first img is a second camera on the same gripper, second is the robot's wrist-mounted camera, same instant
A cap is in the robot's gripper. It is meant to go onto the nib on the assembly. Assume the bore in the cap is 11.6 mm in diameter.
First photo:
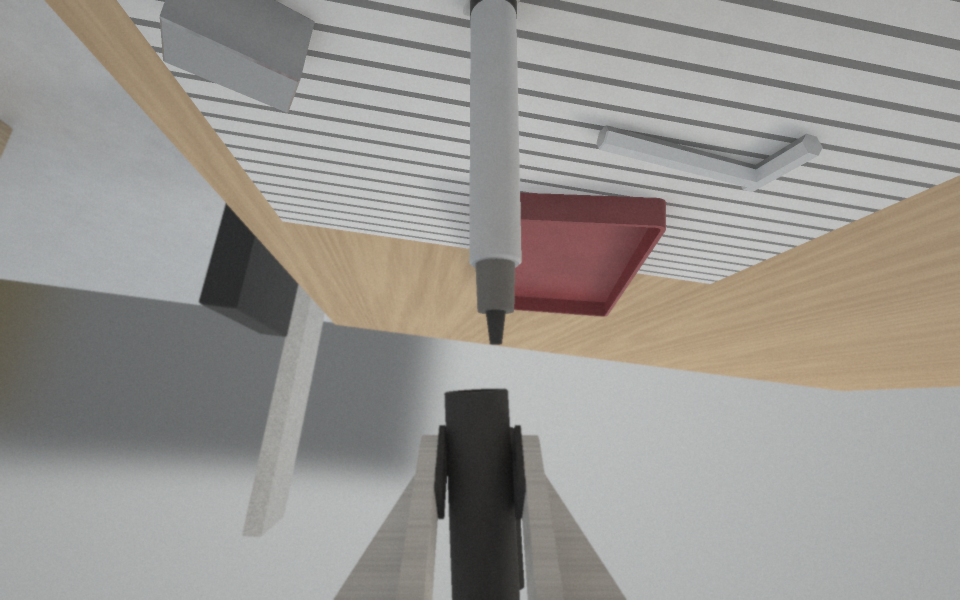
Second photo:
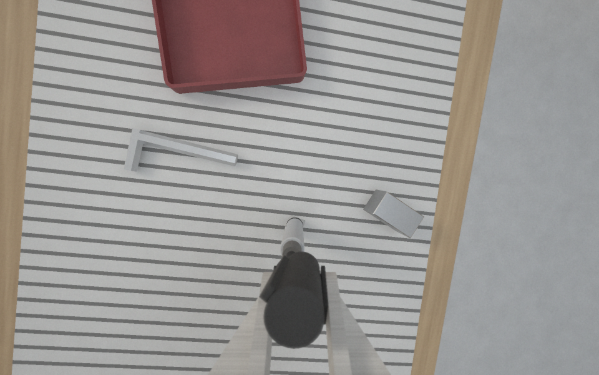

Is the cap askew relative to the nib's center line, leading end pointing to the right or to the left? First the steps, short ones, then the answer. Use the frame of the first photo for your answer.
Leading end at (476, 390)
30 mm back along its center line: (482, 522)
If it were straight, that would be at (475, 525)
The difference has a component of 6.3 px to the right
At about 4.36 px/mm, that's 6.3 / 4.36 = 1.4 mm
Its rear end leans asin(1.4 / 30) = 3° that way, so its leading end points to the left
=> Left
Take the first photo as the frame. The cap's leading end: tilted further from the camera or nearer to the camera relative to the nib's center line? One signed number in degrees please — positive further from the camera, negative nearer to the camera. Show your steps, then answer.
If it were straight, the cap would be seen about 89° from end-on
It's seen about 93° from end-on
Its rear end leans 93 - 89 = 4° further from the camera, so its leading end points nearer to the camera
=> -4
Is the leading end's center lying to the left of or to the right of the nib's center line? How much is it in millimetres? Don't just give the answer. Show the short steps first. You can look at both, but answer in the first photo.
Leading end at (476, 390), nib at (495, 344)
Gap along the axis ≈ 11.3 mm
Pushed straight on, it lands at (476, 344)
Its miss has a component of 19.7 px to the left
Scale that way ≈ 4.05 px/mm
Offset = 19.7 / 4.05 = 4.9 mm
=> 4.9 mm left
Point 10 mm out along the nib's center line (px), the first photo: (496, 385)
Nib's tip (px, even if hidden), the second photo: (291, 260)
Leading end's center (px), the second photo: (301, 269)
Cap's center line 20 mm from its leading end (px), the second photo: (299, 283)
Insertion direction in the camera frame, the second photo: [0.00, -0.03, 1.00]
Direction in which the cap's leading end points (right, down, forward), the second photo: [0.05, 0.04, 1.00]
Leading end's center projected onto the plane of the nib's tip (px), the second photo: (301, 261)
